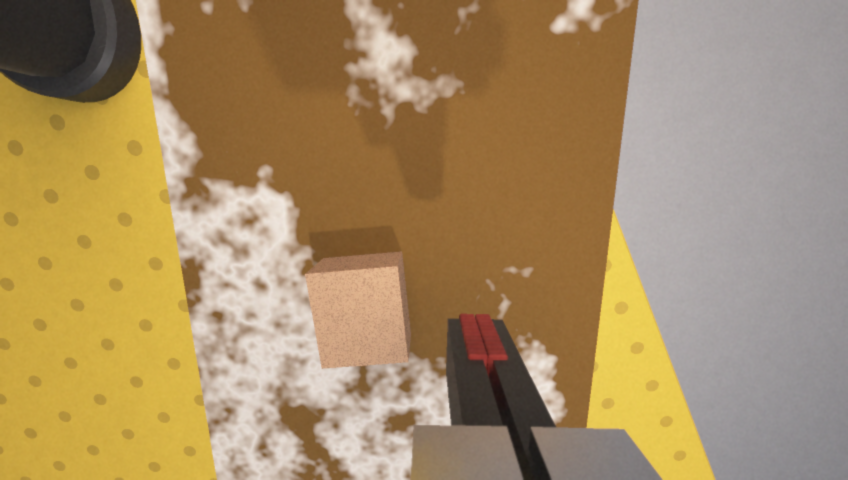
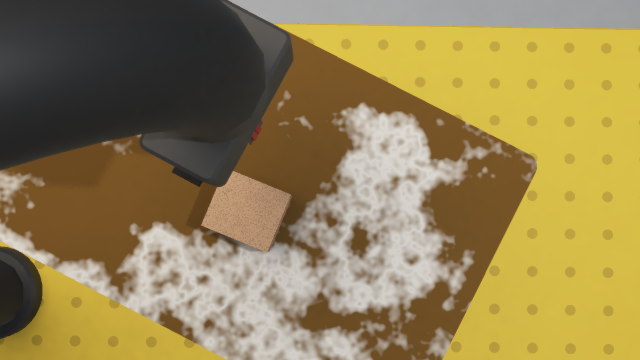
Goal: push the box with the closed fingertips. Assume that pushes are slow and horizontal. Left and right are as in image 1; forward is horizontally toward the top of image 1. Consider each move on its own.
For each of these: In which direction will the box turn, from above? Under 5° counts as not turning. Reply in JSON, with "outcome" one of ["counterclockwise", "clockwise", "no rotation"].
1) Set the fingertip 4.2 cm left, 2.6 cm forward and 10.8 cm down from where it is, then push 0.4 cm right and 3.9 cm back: {"outcome": "clockwise"}
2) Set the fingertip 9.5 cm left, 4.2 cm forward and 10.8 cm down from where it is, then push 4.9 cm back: {"outcome": "counterclockwise"}
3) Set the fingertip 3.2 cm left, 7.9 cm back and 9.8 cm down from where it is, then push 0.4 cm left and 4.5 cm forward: {"outcome": "counterclockwise"}
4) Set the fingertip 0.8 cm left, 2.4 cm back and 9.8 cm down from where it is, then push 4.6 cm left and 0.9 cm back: {"outcome": "clockwise"}
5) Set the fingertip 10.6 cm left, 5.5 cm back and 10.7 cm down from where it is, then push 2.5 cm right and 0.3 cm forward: {"outcome": "counterclockwise"}
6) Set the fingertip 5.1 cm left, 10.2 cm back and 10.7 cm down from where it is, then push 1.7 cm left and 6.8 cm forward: {"outcome": "clockwise"}
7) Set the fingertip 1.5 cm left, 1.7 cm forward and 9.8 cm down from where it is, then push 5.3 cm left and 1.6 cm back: {"outcome": "counterclockwise"}
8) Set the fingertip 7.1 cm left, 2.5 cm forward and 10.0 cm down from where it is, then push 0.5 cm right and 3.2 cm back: {"outcome": "no rotation"}
